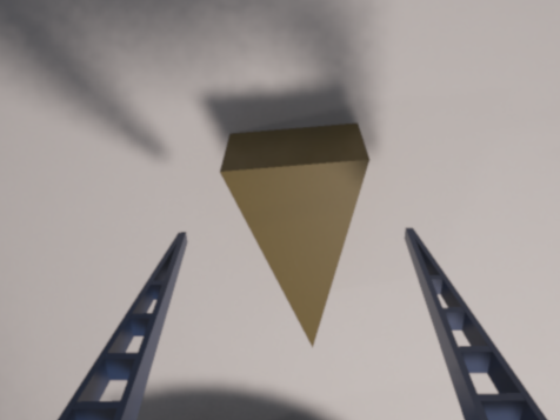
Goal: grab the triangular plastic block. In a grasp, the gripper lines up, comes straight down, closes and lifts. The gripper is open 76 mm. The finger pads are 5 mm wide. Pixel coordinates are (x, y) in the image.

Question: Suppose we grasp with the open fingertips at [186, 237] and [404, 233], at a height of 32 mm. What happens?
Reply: The fingers miss it, and close on air.
